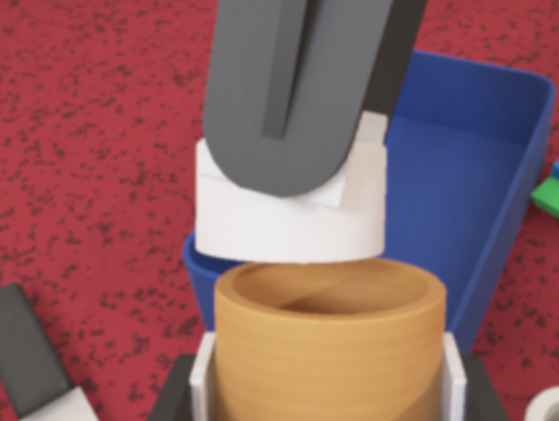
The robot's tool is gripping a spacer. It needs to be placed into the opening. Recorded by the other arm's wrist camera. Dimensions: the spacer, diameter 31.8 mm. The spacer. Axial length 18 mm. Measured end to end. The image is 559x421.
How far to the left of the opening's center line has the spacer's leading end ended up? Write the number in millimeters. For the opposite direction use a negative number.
7.0

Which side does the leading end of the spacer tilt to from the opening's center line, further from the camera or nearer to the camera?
nearer

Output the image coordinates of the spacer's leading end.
(290, 247)

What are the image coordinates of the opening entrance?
(330, 282)

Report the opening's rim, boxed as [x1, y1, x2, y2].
[232, 256, 428, 314]

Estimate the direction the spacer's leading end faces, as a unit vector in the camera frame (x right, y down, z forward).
[-0.02, 1.00, 0.07]

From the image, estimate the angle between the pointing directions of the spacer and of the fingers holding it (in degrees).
12°

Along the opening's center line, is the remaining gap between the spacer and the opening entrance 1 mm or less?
no

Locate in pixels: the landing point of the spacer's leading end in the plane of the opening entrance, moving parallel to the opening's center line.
(290, 280)

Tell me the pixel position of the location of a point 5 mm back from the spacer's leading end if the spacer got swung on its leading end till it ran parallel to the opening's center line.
(290, 218)

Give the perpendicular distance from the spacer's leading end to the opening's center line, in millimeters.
7.0 mm
